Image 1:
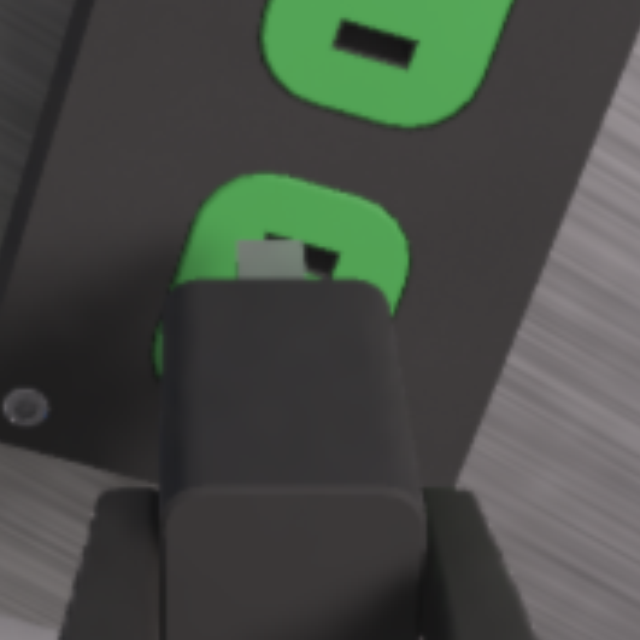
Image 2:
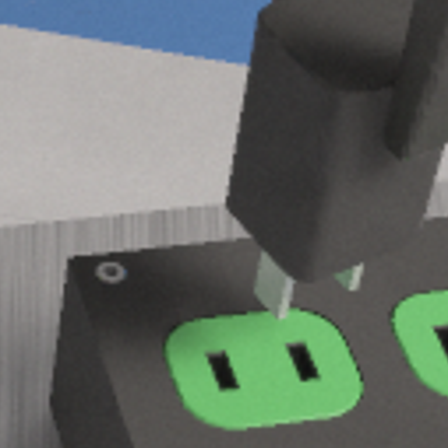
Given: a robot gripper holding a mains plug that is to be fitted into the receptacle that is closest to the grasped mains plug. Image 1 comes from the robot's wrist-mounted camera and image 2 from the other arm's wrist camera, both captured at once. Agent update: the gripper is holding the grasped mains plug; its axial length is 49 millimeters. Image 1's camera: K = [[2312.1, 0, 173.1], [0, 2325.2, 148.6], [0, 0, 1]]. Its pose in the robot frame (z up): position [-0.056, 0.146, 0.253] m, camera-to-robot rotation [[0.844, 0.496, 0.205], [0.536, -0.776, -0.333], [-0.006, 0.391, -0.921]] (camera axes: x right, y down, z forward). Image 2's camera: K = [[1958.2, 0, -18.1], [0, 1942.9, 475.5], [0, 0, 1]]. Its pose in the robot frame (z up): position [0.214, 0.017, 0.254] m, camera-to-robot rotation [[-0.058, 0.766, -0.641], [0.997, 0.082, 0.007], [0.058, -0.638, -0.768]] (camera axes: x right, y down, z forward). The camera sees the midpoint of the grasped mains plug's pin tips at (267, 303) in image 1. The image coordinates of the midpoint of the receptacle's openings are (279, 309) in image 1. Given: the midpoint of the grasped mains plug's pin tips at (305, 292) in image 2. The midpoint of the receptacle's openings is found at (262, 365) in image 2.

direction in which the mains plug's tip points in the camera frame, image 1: [0.00, -0.43, 0.90]
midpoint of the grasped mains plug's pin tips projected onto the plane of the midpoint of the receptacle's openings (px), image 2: (291, 345)
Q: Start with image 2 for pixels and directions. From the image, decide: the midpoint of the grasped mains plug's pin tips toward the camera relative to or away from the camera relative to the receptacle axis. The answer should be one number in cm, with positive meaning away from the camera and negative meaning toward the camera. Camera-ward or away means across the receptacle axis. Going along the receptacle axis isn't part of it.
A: 0.57
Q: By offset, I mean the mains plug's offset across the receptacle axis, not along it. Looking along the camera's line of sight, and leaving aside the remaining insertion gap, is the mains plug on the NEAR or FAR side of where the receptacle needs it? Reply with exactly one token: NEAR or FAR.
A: FAR
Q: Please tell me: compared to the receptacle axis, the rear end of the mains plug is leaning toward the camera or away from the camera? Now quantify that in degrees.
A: 2° toward
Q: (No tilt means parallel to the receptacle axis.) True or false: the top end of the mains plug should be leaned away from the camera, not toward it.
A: True
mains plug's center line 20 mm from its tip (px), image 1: (276, 412)
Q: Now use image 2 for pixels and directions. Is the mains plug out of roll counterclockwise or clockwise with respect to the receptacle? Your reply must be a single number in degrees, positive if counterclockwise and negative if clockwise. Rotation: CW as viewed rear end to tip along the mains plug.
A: 17
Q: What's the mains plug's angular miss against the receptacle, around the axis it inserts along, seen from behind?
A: 17 degrees counterclockwise
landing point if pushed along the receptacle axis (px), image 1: (264, 252)
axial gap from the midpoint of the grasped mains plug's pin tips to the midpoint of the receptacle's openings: 1.14 cm
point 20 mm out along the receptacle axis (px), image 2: (286, 271)
